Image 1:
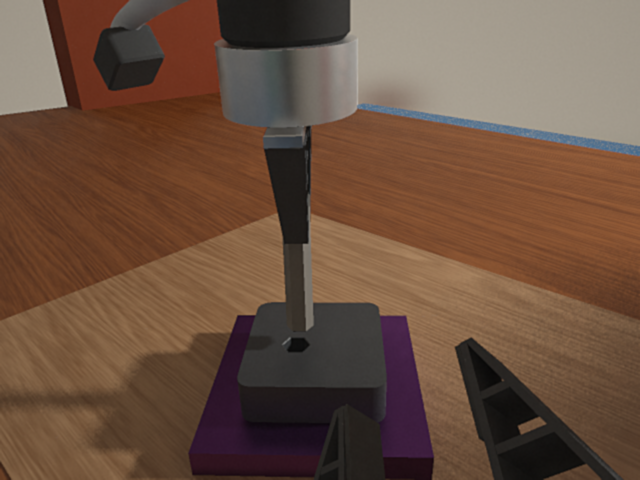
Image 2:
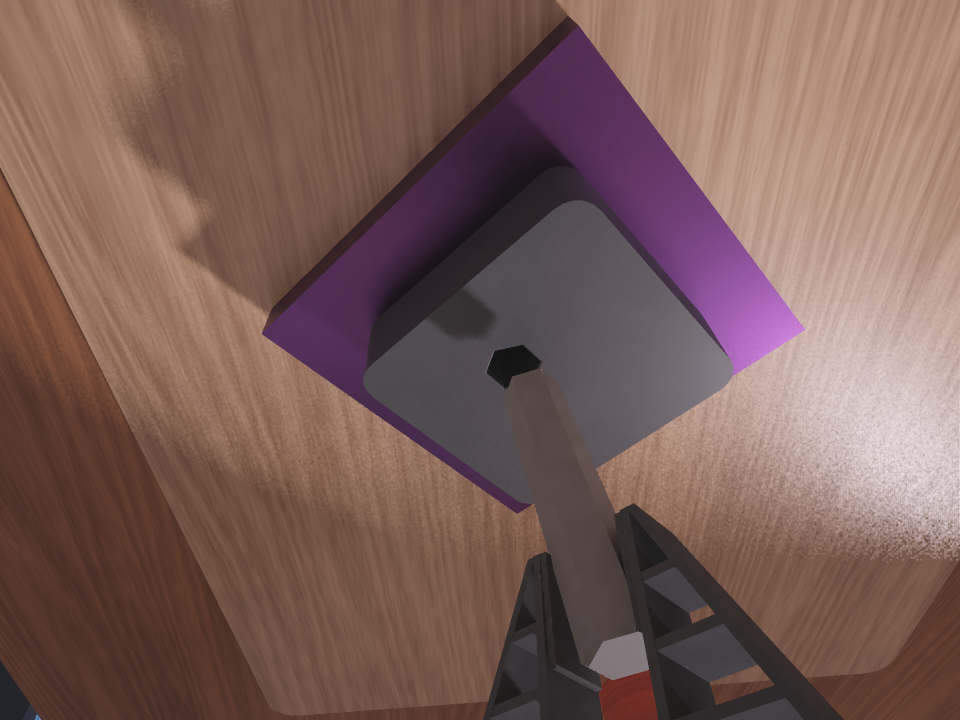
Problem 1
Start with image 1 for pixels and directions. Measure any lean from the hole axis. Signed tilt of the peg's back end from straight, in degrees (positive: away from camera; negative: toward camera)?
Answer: +7°
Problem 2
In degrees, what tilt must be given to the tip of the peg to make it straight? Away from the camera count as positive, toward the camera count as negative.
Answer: +7°
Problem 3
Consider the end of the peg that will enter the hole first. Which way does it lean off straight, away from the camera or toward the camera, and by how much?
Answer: Toward the camera, 7°
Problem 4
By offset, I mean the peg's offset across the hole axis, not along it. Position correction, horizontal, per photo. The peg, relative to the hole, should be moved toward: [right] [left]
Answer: Left
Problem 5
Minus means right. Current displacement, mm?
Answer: -3.0 mm
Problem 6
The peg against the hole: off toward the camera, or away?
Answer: away
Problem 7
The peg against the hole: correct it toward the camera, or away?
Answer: toward the camera
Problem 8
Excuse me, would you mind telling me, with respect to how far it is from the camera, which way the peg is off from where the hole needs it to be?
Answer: Too far from the camera
